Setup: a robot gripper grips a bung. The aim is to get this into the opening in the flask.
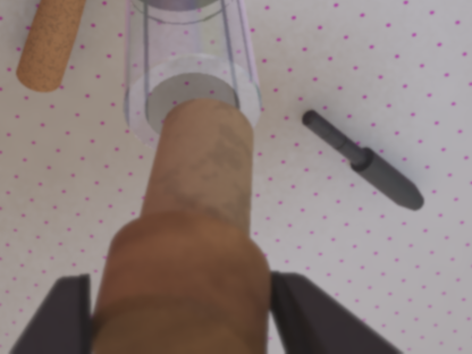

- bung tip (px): [207, 133]
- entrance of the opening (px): [192, 109]
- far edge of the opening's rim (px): [195, 144]
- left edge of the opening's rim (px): [144, 113]
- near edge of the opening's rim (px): [188, 72]
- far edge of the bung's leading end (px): [210, 166]
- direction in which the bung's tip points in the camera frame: [0.21, -0.56, 0.80]
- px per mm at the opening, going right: 6.8
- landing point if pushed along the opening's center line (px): [203, 86]
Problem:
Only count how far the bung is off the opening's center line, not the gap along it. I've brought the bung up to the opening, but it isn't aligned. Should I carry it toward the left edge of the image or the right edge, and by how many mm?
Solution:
The left edge, 1.9 mm
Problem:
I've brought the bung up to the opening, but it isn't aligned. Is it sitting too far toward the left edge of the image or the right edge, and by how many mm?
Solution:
The right edge, 1.9 mm
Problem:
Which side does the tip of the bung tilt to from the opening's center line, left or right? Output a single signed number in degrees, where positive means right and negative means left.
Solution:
9.4
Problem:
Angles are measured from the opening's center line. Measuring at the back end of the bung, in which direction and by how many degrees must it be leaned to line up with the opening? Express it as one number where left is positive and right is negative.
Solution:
-9.4°
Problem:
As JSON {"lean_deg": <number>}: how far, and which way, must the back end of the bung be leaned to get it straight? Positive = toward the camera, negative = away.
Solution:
{"lean_deg": -1.6}
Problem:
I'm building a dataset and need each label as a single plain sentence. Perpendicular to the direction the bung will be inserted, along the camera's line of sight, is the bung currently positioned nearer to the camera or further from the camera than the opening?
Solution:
It is positioned nearer to the camera.
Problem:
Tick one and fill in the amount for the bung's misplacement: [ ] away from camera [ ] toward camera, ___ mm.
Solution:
Toward camera, 4.2 mm
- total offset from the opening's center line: 4.6 mm
